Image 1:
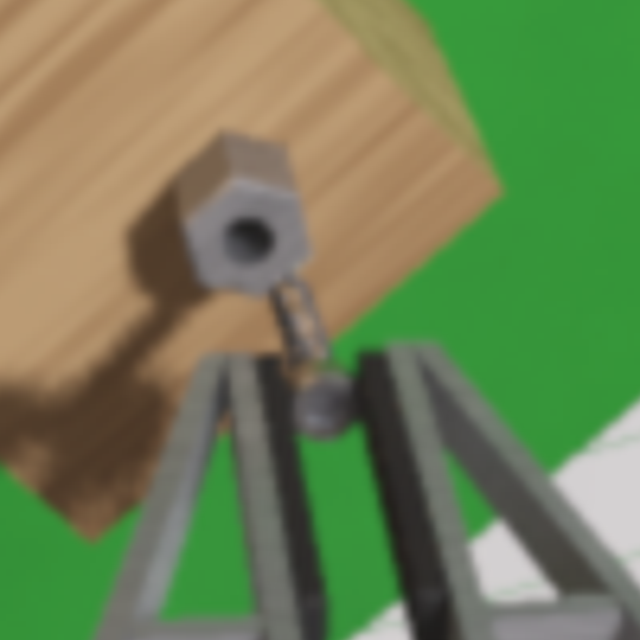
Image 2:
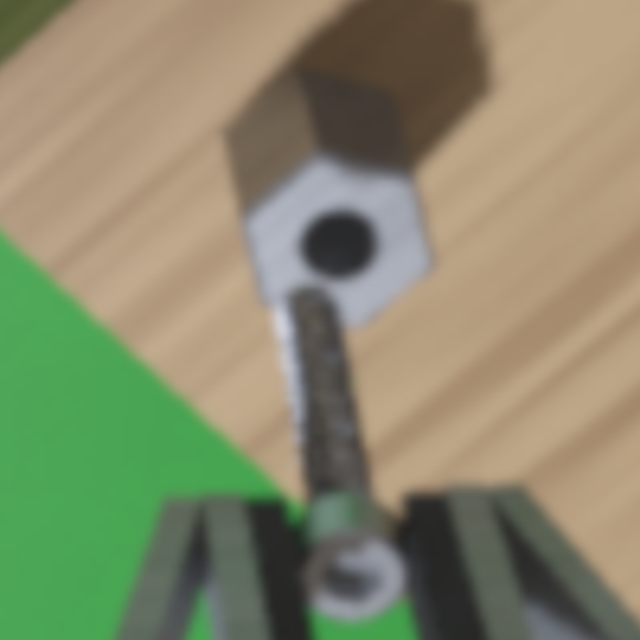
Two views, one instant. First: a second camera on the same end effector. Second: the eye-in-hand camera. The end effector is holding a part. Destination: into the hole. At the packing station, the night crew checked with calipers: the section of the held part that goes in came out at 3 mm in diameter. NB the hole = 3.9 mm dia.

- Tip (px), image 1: [289, 294]
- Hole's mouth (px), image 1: [248, 241]
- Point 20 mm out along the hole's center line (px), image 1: [273, 367]
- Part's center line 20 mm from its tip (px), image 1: [325, 409]
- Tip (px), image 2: [308, 310]
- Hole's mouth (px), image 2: [339, 244]
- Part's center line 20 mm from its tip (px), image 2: [353, 578]
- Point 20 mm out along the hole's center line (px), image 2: [392, 465]
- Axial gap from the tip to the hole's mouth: 7.6 mm
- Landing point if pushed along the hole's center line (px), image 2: [291, 232]
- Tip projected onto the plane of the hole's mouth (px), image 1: [279, 249]
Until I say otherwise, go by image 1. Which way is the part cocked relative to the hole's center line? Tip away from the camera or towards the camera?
Away
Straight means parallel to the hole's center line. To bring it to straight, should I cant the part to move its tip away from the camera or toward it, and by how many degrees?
Tip toward the camera, 3.9°
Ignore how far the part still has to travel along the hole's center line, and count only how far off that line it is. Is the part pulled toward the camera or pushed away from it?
pushed
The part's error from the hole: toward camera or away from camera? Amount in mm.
Away from camera, 1.1 mm.
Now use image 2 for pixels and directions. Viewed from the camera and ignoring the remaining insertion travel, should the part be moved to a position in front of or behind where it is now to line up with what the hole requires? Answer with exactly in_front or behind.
behind
